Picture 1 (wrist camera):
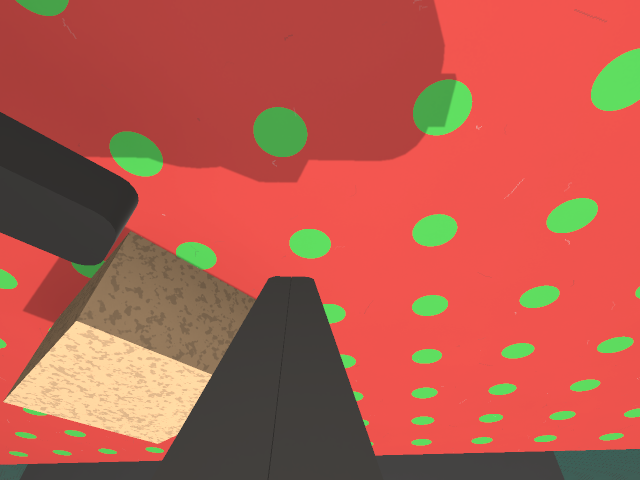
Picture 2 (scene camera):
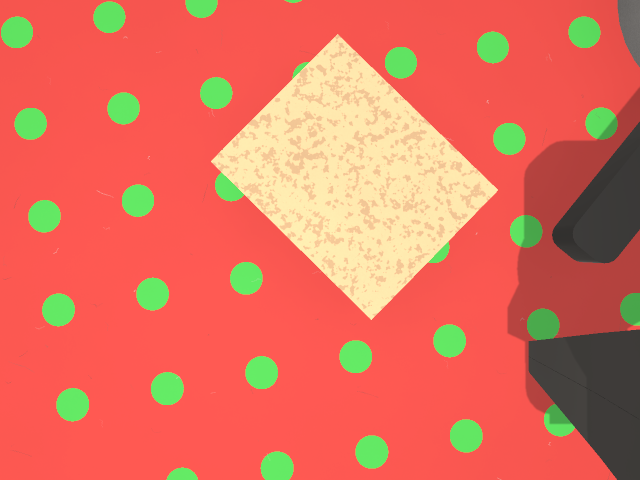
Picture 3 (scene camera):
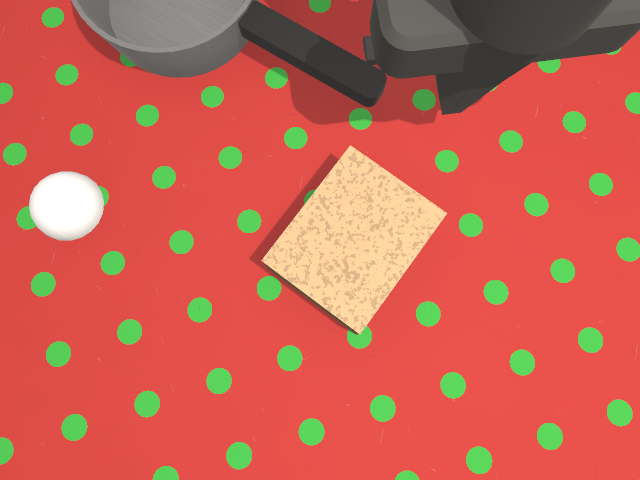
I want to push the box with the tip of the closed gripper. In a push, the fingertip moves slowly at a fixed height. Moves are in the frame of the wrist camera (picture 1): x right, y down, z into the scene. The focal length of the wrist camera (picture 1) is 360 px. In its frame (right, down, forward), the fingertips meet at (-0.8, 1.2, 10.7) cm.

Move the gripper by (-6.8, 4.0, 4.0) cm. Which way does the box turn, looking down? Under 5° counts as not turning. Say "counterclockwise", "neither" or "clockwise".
counterclockwise

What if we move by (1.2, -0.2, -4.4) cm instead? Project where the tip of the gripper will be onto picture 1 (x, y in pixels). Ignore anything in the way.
(341, 297)

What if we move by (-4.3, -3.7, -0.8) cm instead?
(135, 149)
